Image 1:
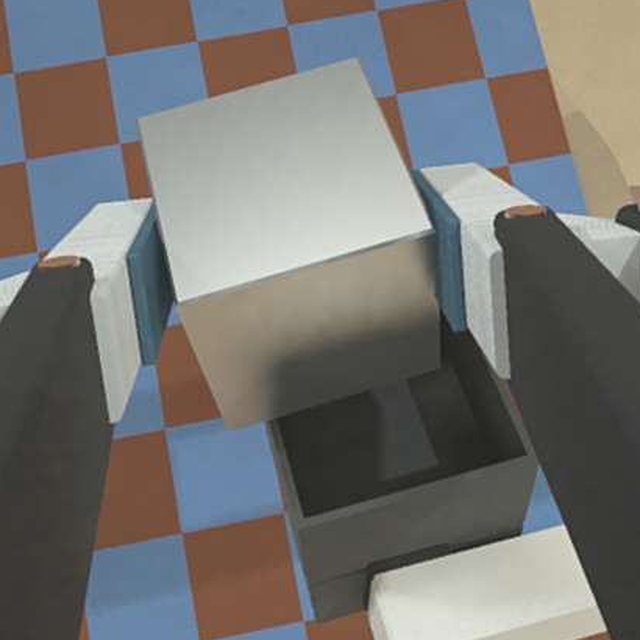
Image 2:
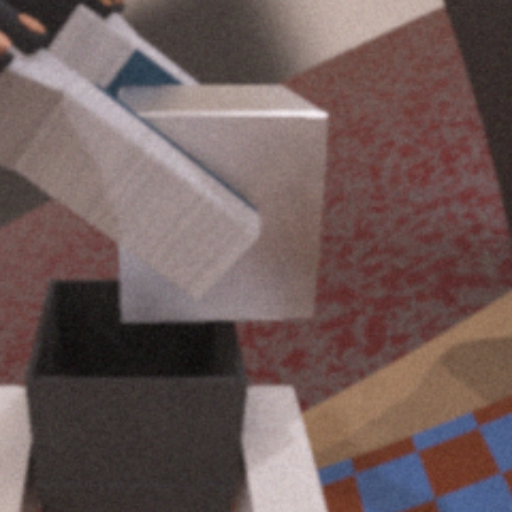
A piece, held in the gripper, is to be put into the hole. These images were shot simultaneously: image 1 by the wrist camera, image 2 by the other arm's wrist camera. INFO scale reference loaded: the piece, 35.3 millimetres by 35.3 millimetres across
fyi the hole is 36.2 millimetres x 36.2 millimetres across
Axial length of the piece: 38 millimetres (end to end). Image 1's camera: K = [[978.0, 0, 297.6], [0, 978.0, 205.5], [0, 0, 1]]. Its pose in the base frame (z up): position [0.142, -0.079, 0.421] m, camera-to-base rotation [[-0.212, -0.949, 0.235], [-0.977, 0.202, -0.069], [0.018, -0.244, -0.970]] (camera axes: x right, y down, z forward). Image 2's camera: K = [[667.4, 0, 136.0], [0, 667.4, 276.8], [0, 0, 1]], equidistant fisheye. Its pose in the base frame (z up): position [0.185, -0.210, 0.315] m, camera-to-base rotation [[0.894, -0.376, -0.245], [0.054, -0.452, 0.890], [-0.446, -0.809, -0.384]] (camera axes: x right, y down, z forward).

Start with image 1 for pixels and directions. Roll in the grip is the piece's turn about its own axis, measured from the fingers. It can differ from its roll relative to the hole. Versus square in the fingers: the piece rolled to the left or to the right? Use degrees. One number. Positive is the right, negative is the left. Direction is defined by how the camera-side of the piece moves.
9.5
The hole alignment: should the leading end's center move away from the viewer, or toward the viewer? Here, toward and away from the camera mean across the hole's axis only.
toward
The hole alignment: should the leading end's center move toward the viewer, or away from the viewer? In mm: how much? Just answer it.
toward, 13 mm
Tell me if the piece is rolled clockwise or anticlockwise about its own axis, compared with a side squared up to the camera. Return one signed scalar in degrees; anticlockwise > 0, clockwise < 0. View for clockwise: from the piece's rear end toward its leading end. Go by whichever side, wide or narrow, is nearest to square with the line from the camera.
4.0
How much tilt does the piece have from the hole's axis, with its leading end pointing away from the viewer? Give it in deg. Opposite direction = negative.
2.1
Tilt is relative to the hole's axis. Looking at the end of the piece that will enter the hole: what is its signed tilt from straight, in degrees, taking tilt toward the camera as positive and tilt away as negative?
-2.1°
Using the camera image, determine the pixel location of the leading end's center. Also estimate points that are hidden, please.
(307, 311)
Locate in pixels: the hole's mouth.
(381, 387)
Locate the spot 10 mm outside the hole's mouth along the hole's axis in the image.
(380, 355)
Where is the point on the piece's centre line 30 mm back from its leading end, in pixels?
(282, 204)
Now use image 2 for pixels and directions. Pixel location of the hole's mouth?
(136, 324)
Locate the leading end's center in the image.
(209, 282)
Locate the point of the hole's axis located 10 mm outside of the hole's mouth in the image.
(136, 278)
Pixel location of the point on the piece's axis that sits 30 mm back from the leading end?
(211, 138)
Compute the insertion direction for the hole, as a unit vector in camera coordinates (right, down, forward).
[0.00, 0.89, 0.45]
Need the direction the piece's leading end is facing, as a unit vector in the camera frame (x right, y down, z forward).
[0.02, 0.92, 0.40]
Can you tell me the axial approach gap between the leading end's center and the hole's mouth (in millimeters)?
5 mm
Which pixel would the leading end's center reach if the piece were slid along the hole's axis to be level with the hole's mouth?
(208, 303)
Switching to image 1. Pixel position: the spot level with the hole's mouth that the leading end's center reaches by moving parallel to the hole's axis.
(309, 327)
